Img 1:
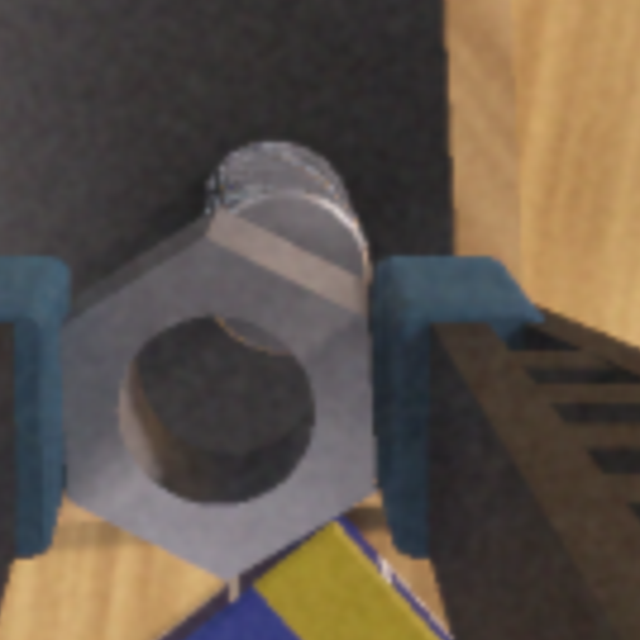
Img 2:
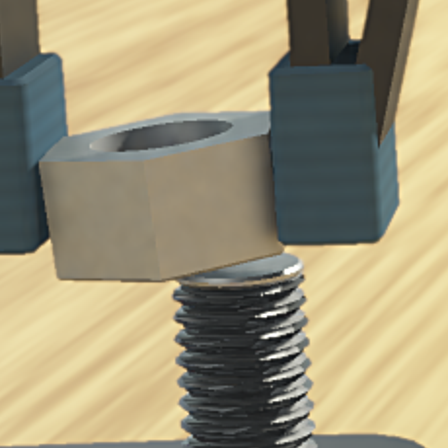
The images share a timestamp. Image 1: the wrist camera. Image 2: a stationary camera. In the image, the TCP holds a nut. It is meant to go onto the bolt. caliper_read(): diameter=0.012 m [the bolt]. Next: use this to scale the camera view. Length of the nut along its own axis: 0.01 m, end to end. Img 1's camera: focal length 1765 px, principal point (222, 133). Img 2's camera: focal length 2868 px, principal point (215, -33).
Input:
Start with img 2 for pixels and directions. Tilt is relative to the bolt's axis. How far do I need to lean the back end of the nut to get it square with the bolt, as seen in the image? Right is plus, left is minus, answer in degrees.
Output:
4.5°
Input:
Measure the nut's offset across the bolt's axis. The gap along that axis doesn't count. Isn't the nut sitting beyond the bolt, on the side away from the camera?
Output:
No
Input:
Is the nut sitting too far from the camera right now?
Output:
No
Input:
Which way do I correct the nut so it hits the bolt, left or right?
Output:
right
